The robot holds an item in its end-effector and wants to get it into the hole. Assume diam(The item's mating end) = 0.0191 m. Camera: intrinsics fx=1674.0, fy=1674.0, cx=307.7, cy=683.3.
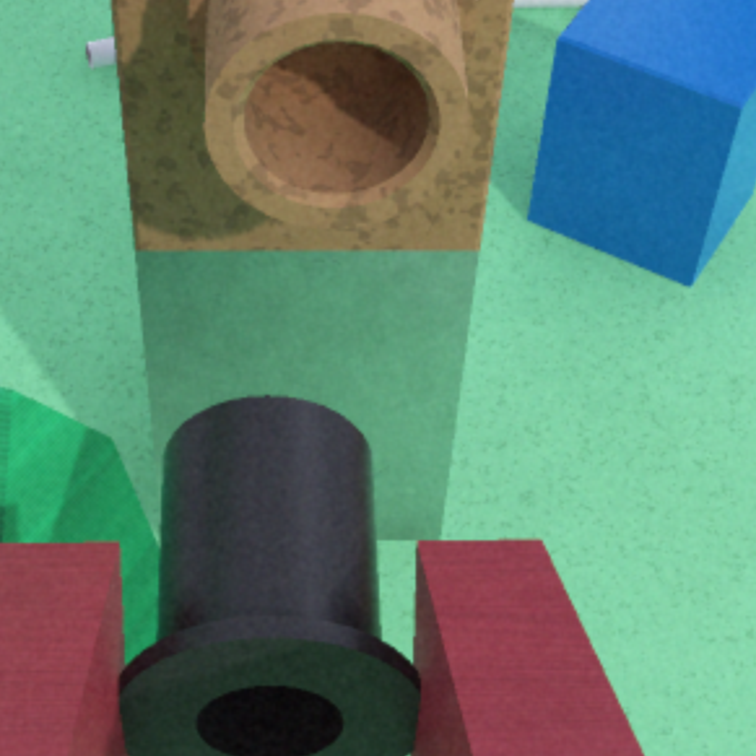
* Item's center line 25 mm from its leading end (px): x=269, y=701
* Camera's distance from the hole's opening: 18.3 cm
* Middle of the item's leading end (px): x=267, y=466
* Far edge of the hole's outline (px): x=337, y=200
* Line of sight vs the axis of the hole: 40 degrees

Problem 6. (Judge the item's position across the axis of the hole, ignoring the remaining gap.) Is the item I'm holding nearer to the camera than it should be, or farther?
It's farther than it should be.
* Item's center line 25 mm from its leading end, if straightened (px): x=269, y=701
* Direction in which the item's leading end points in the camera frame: [-0.02, -0.85, 0.53]
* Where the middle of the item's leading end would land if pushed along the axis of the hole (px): x=265, y=142
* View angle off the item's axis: 50 degrees
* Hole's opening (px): x=336, y=128
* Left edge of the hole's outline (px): x=243, y=130
